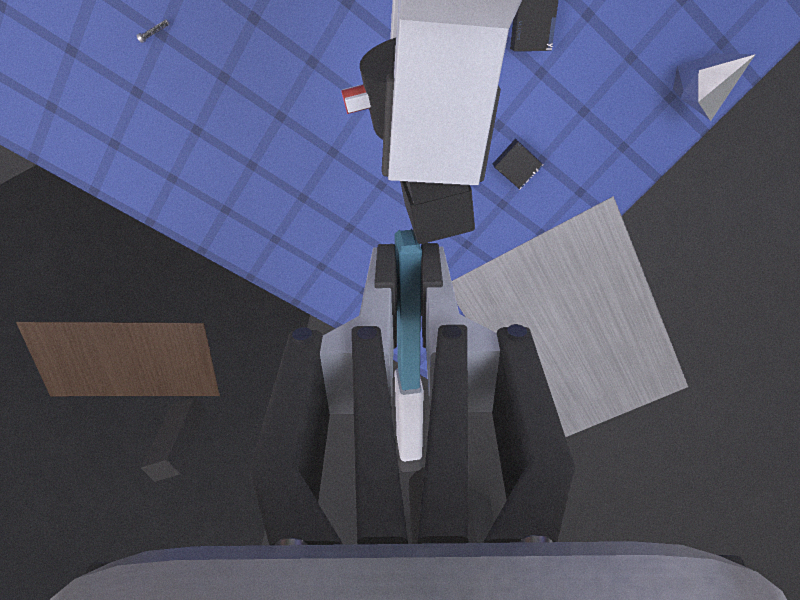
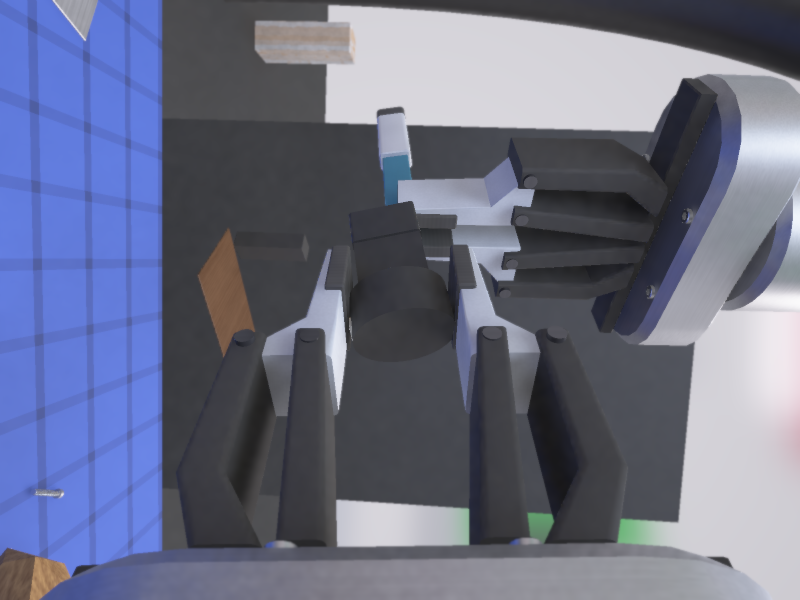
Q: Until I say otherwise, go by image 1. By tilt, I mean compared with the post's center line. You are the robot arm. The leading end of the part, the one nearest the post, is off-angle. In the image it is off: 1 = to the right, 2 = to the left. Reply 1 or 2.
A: 1

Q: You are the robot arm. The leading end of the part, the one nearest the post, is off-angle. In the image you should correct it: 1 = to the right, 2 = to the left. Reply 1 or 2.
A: 2

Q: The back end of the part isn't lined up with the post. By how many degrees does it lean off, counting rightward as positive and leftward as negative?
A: -9°

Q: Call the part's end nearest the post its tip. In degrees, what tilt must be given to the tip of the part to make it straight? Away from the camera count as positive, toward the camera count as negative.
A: -6°

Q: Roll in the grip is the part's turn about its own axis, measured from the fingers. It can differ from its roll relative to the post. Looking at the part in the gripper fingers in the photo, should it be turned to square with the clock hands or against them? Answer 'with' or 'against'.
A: with

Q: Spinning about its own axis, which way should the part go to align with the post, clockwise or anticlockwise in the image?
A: It should go clockwise.

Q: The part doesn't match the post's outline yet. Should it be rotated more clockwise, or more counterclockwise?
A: It should be rotated more clockwise.

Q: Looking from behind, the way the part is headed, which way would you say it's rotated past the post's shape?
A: Counterclockwise.

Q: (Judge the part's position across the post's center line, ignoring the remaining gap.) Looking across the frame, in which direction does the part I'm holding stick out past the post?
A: To the right.

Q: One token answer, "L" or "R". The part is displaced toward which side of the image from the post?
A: R

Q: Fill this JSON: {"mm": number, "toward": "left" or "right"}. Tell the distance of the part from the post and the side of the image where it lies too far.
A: {"mm": 9.1, "toward": "right"}

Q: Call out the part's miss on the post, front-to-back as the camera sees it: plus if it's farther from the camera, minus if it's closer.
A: +7.8 mm

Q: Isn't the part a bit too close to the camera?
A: No

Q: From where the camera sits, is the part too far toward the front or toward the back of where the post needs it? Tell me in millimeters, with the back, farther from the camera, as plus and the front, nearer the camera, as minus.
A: +7.8 mm
